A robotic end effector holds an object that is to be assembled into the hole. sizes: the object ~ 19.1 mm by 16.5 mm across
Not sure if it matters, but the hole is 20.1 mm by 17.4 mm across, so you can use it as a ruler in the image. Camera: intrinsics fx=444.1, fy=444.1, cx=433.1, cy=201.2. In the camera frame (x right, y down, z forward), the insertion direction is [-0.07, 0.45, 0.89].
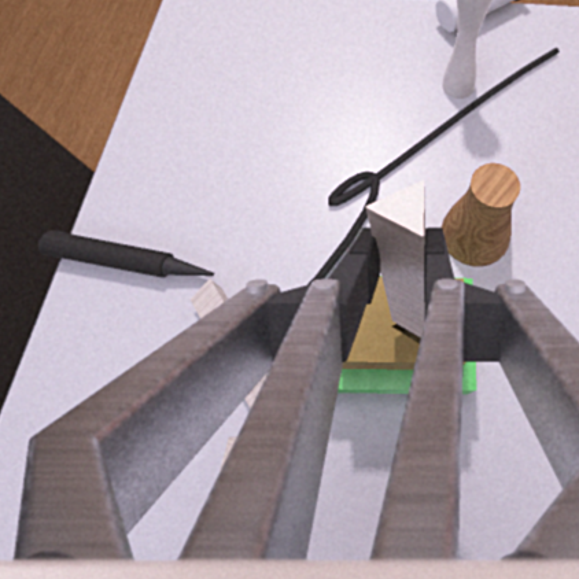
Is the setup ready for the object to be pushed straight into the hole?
No. Tilt the object's top 4 deg right and 7 deg down in the image, pivoting on its tip. Shift the object 1.0 mm down in the image. Then push it straight in.
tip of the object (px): (415, 320)
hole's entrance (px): (415, 326)
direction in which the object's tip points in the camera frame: [0.00, 0.55, 0.83]
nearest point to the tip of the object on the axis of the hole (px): (415, 322)
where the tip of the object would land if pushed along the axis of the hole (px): (415, 324)
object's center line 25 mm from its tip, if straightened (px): (417, 308)
